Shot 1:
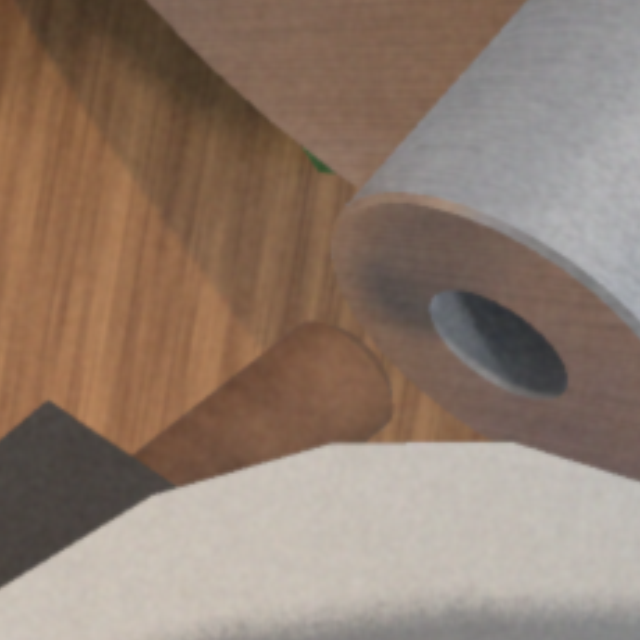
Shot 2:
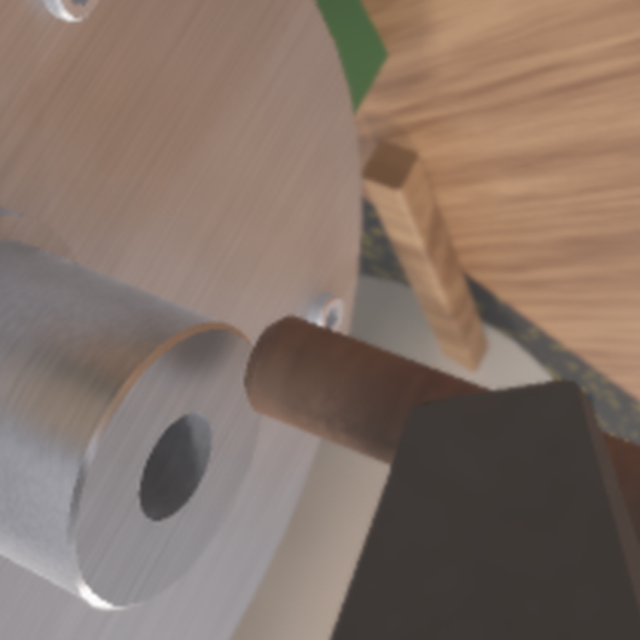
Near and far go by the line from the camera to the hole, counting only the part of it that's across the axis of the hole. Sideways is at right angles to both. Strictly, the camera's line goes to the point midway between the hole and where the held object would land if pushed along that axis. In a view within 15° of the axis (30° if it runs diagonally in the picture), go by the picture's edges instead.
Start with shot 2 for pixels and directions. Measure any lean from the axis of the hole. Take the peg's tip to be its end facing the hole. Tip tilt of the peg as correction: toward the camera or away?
As correction, the tip should be tilted 10° away from the camera.
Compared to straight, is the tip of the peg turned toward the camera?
Yes
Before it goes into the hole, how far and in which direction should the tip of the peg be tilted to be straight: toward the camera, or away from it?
10° away from the camera
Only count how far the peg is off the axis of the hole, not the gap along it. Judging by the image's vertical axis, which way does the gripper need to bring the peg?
Down
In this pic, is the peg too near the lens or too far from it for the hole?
Too far
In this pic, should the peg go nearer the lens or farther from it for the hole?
Nearer
